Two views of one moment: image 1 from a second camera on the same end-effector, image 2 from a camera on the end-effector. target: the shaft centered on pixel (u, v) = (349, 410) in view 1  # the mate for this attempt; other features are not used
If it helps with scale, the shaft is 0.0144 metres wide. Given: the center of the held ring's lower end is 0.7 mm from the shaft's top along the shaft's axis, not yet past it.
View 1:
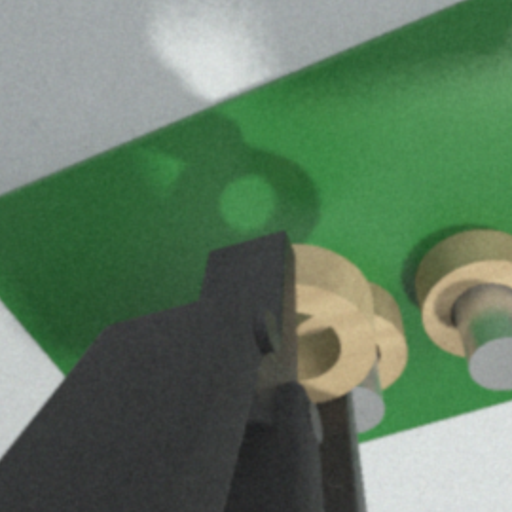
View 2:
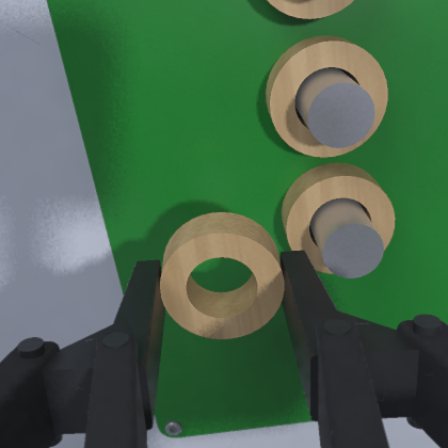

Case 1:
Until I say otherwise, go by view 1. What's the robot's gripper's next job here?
Swing the held ring's tail end 2° right, pivoting on its leading end. Move the held ring 9 mm right and 30 mm away from the camera. Then guide it straight on.
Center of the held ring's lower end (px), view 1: [297, 303]
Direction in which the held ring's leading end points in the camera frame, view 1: [0.06, -0.46, 0.88]
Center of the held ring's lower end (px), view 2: [221, 264]
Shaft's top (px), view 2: [353, 251]
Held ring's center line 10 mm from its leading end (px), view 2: [221, 286]
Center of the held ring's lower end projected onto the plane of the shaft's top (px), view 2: [220, 262]
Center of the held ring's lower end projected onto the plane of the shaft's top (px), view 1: [297, 300]

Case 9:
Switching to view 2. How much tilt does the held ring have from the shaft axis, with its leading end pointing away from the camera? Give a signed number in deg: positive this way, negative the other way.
-2
